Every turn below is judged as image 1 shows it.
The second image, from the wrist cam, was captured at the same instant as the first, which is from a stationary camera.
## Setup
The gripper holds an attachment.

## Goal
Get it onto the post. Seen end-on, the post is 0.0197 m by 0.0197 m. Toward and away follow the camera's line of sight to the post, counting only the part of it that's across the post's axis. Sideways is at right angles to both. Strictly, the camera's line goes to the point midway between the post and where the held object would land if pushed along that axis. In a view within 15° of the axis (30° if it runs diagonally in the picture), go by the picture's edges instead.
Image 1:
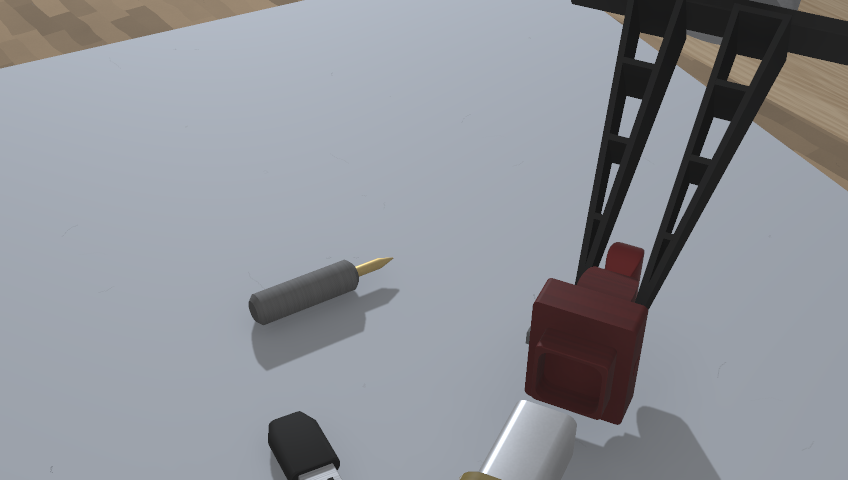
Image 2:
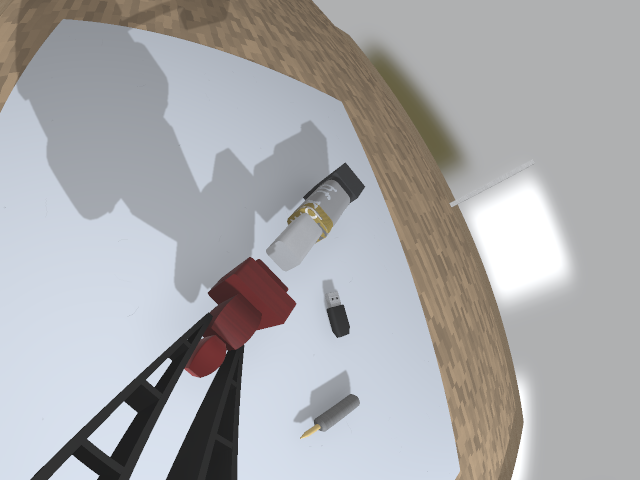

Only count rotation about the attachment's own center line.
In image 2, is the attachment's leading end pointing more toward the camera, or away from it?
Away
